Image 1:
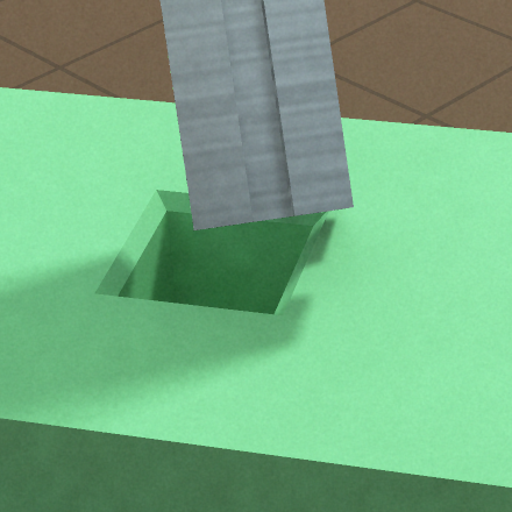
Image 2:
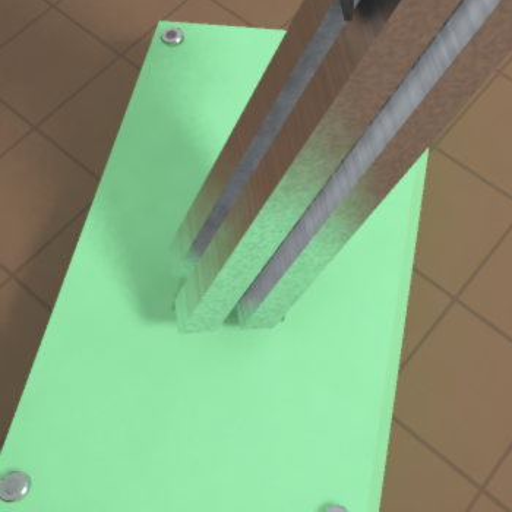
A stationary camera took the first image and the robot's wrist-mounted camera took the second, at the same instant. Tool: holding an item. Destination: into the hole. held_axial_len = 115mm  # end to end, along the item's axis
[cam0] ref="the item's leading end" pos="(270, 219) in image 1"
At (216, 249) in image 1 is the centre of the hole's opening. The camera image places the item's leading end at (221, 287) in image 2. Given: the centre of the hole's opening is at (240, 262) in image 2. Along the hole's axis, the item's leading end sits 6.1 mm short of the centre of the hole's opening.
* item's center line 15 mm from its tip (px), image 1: (253, 104)
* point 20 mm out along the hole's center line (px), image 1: (203, 118)
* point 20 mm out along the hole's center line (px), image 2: (214, 227)
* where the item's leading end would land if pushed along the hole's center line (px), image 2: (229, 296)
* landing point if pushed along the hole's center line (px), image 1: (273, 257)
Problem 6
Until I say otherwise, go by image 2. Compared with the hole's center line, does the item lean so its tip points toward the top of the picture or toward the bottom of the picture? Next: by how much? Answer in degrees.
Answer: 11° down
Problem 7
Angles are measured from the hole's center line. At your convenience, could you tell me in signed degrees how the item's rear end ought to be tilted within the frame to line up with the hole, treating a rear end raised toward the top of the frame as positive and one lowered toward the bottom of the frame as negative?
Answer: -11°
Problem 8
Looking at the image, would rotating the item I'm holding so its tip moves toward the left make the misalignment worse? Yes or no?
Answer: Yes
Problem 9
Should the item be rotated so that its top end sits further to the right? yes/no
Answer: no
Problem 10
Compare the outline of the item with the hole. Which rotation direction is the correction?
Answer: Clockwise
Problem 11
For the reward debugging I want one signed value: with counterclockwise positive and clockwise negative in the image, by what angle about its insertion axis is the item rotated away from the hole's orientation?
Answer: 21°
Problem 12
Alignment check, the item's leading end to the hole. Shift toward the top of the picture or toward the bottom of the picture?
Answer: up
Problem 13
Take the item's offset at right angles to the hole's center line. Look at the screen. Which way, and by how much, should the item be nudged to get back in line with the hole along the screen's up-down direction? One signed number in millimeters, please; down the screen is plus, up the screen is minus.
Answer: -8 mm
